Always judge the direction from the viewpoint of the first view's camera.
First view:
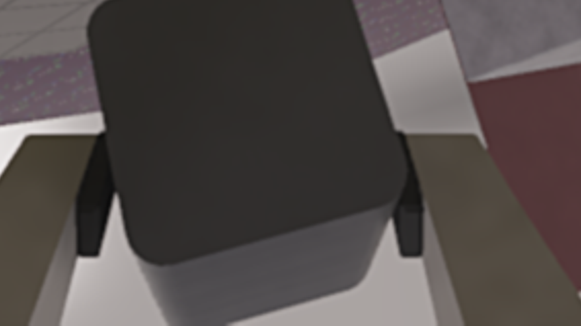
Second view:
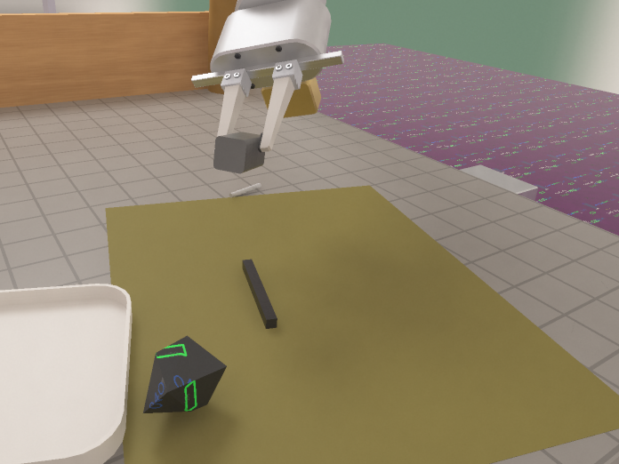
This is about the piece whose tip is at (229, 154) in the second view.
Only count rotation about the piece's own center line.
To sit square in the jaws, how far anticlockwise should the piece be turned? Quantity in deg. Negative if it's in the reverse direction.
-15
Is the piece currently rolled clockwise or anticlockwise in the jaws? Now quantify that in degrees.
anticlockwise, 15°
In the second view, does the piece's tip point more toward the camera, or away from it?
toward
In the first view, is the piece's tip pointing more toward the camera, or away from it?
away
